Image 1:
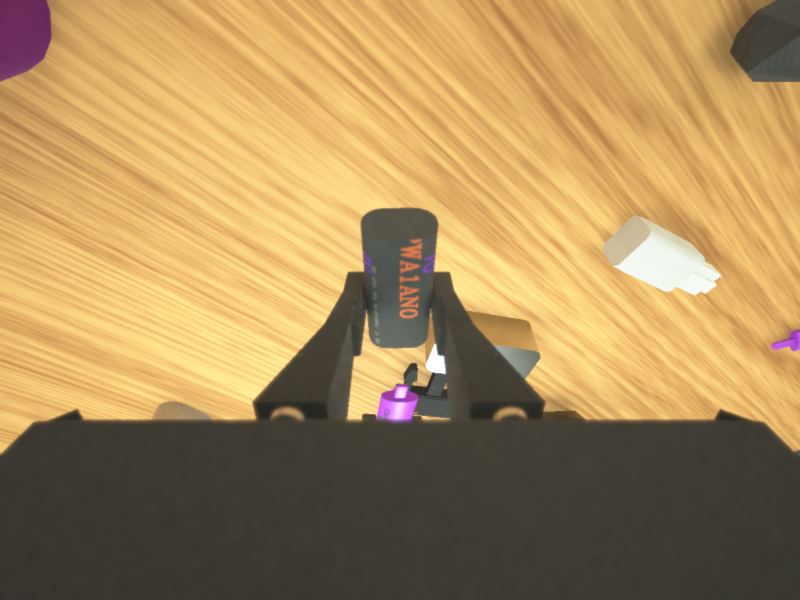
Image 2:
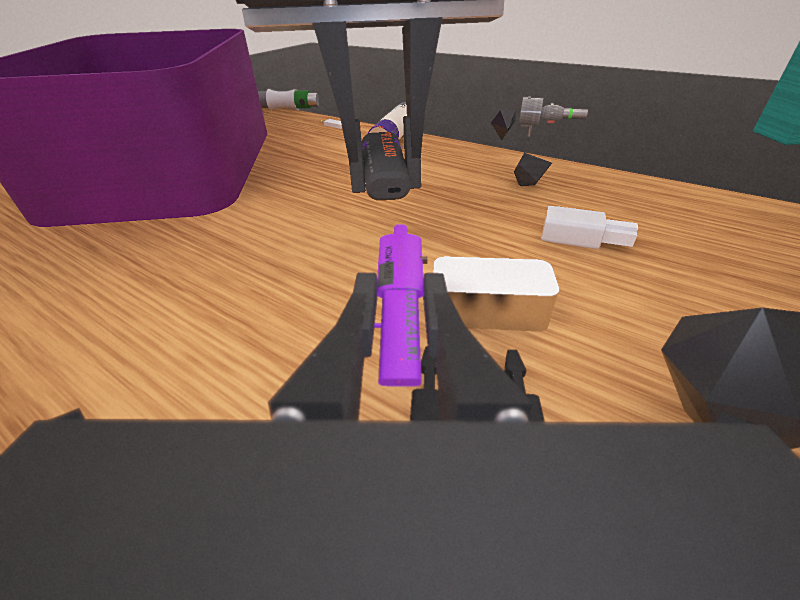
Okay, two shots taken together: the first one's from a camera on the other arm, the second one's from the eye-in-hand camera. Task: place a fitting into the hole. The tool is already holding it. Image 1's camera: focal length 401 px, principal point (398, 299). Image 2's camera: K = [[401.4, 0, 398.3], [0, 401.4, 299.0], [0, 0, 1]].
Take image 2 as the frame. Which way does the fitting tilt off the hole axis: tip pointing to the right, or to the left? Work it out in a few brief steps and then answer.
Tip at (400, 226)
50 mm back along its center line: (400, 325)
If it were straight, that would be at (420, 321)
The difference has a component of 21.0 px to the left
At about 3.43 px/mm, that's 21.0 / 3.43 = 6.1 mm
Its back end leans asin(6.1 / 50) = 7° that way, so its tip points to the right
Answer: Right

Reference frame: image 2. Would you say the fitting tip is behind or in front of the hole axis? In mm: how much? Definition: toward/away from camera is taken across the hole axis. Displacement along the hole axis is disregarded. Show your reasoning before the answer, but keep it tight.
Image 2: tip at (400, 226), hole at (394, 190)
Image 1: tip at (402, 385), hole at (405, 333)
Let g be the gap along the axis, d the offset away from image 2's camera, and s the offset to the right in image 2
s ≈ -0.5 mm
In image 2 it looks 13.3 mm out along the axis: 0.48 g + 0.88 d = 13.3
In image 1 it looks 20.4 mm out along the axis: 0.63 g - 0.77 d + 0.1 s = 20.4
Solving: g = 30.6 mm, d = -1.6 mm
Answer: In front, 1.6 mm

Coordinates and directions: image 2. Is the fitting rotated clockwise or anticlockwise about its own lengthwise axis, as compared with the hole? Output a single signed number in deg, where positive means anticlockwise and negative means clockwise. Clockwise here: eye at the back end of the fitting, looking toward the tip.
0

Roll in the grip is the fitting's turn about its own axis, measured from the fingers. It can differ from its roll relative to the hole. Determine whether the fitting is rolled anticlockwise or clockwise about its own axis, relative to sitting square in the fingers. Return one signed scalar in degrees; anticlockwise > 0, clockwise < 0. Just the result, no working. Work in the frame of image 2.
0

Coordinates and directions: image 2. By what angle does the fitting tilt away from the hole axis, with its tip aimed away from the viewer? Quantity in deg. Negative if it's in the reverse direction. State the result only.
0

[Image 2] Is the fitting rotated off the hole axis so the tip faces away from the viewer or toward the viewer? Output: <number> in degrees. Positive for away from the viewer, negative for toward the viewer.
0

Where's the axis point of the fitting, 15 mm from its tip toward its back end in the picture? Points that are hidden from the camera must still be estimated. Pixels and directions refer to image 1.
(397, 403)

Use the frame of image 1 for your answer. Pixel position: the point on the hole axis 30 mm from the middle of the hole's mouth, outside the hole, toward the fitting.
(404, 381)

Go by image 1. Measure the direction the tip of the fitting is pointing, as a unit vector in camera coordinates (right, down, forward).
[0.12, -0.66, -0.74]

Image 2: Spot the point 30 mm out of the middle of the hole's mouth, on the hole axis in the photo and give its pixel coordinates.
(402, 228)

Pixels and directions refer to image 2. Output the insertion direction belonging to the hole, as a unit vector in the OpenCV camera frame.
[-0.11, -0.68, 0.72]

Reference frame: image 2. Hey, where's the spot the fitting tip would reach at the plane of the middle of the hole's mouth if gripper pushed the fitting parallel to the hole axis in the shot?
(392, 187)

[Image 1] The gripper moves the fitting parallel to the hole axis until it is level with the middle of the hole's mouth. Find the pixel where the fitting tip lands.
(403, 336)
